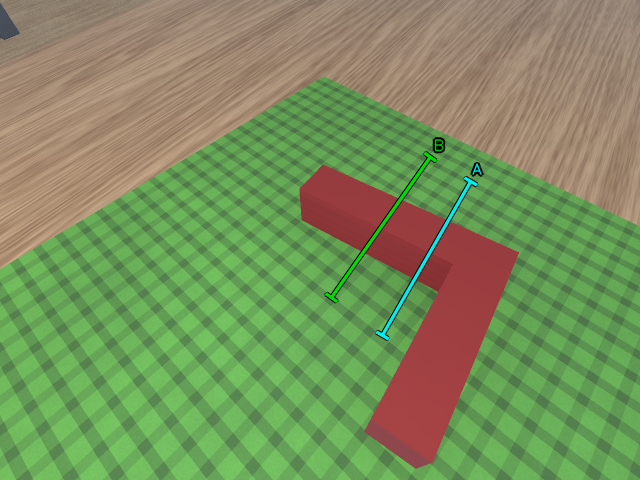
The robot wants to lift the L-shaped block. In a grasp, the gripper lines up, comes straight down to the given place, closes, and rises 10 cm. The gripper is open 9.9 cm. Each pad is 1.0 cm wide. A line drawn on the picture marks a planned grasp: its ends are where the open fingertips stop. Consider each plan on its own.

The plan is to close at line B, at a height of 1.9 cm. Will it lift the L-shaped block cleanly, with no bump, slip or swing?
Yes.

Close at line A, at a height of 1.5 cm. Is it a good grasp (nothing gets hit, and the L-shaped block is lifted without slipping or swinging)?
Yes
